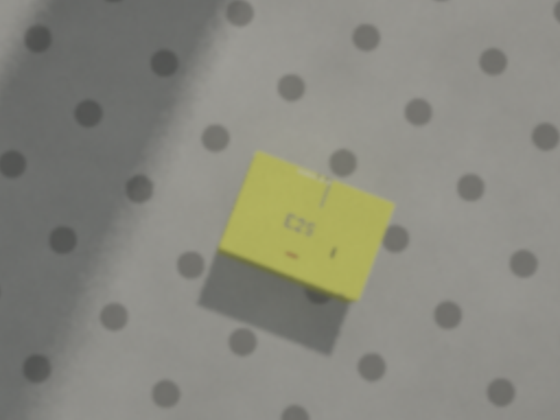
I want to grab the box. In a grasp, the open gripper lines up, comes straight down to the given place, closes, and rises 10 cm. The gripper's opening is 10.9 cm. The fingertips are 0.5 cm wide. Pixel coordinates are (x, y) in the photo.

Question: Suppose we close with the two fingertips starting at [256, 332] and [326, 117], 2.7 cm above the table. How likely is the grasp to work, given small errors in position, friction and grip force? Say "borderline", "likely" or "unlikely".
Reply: likely
